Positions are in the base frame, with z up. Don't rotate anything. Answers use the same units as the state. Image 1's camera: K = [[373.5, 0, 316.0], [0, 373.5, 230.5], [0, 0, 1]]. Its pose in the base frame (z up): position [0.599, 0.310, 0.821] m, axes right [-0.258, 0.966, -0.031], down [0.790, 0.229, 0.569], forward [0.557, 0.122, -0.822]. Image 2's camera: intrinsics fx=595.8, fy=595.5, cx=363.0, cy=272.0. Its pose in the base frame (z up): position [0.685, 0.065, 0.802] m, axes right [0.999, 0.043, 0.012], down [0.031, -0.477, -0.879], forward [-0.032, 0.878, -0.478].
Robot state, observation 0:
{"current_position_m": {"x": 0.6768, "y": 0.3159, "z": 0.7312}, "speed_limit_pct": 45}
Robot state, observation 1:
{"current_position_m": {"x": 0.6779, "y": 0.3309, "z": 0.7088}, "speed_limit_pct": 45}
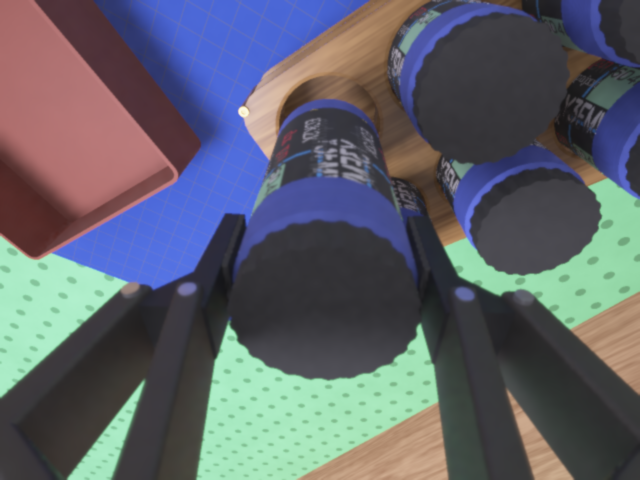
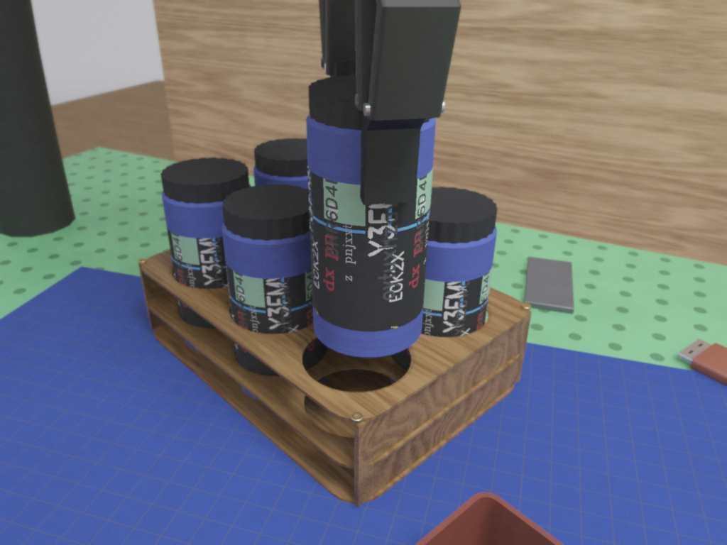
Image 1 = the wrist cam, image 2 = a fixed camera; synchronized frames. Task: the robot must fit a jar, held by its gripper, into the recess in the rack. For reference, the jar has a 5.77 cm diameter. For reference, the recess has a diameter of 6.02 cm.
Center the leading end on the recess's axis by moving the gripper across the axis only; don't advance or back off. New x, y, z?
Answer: {"x": 0.6721, "y": 0.3300, "z": 0.7088}
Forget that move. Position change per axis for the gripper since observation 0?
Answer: {"x": 0.0011, "y": 0.0150, "z": -0.0224}
